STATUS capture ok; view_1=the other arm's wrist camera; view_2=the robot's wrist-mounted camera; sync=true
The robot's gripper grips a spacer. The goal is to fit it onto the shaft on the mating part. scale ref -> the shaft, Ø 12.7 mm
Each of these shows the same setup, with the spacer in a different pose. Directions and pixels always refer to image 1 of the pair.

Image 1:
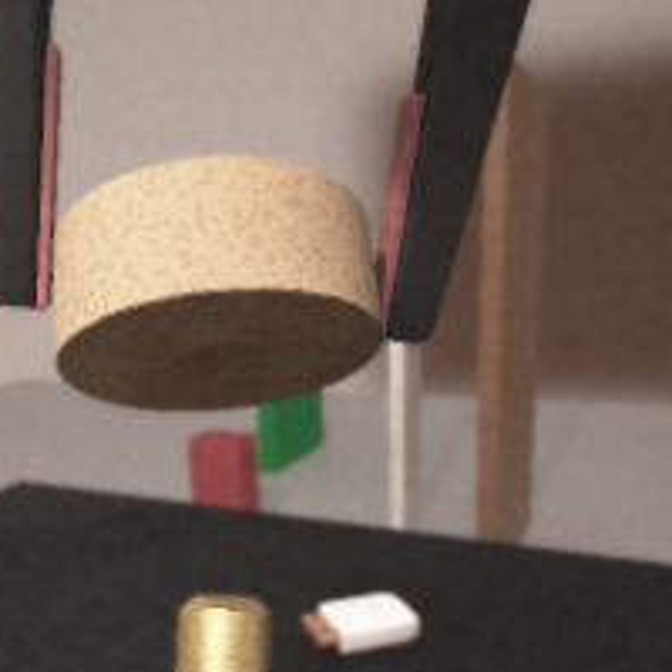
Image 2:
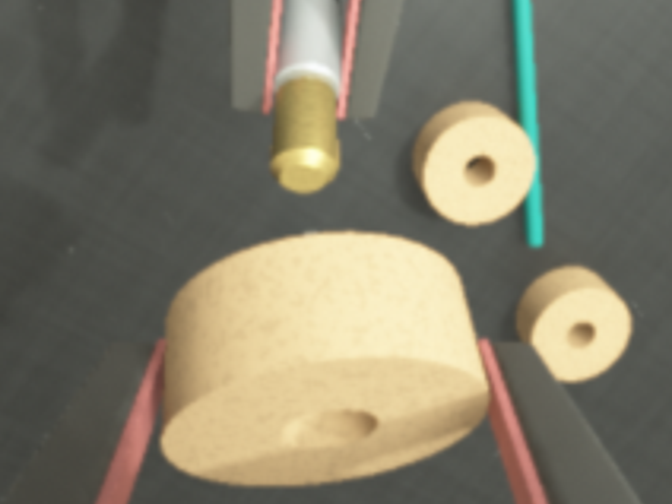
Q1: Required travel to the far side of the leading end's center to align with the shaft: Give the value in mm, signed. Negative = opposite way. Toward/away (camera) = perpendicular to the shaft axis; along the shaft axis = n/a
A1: 8.6

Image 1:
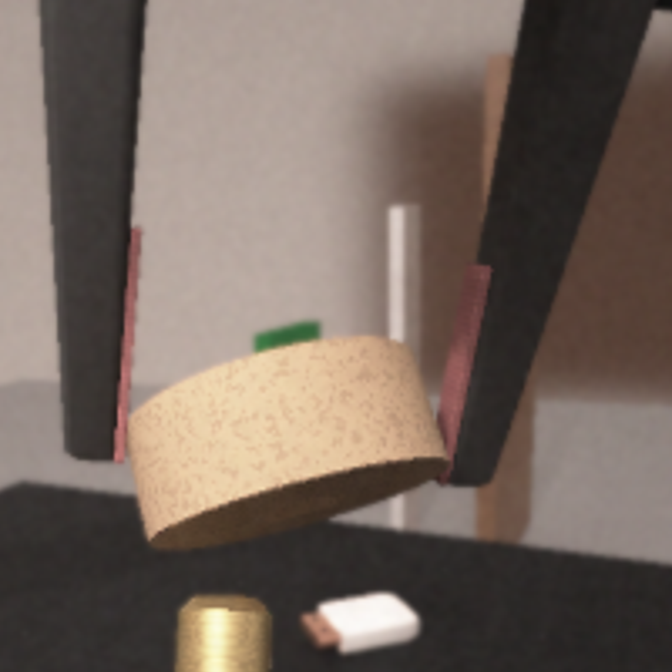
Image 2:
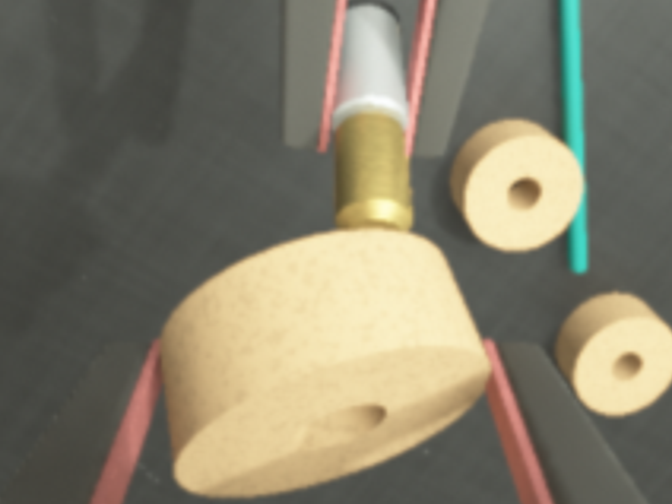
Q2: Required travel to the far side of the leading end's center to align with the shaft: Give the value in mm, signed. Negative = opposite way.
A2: -3.2

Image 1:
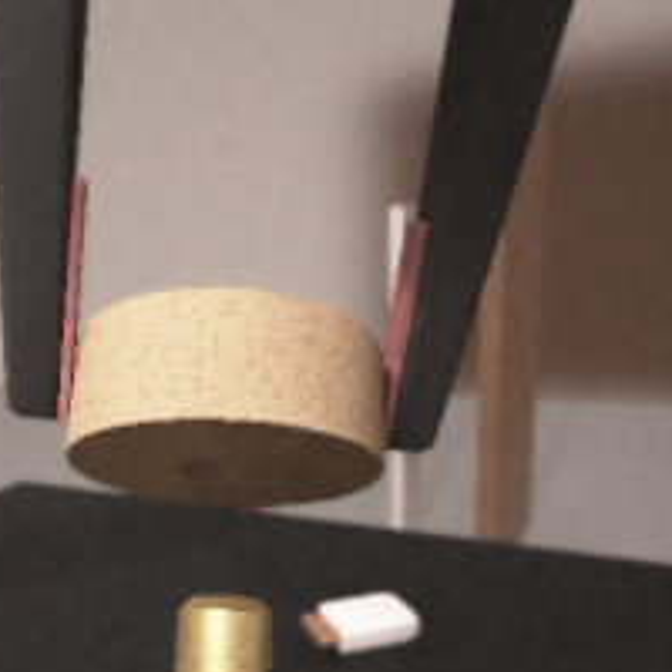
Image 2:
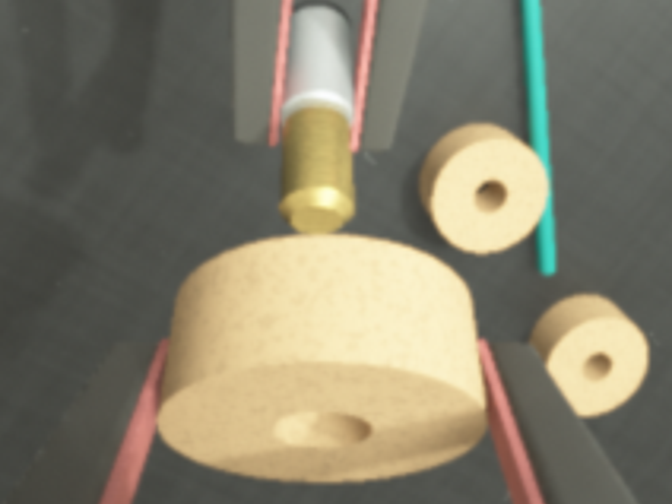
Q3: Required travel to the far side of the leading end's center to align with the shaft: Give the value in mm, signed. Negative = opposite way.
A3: 1.6

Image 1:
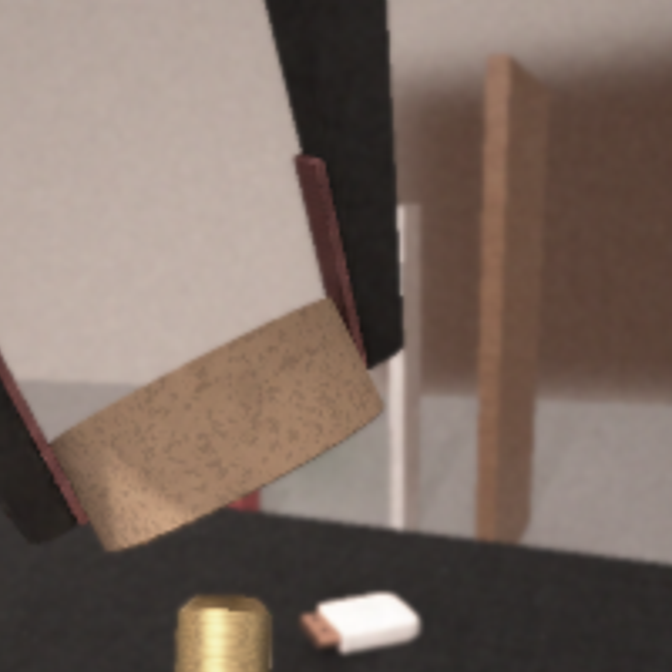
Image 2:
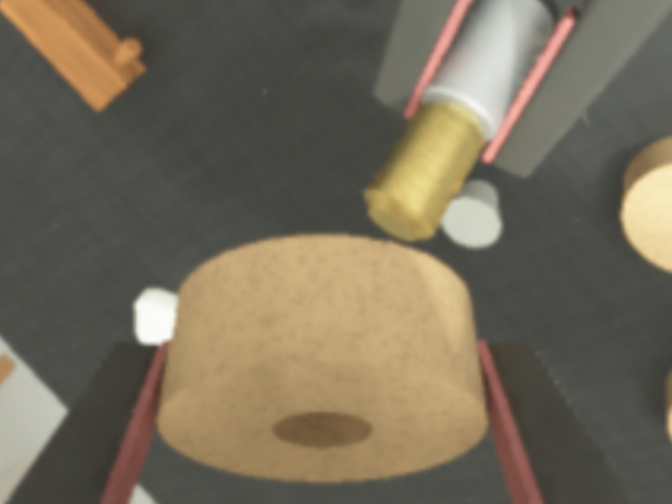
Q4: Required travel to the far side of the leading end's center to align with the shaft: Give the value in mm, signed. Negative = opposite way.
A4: -0.4
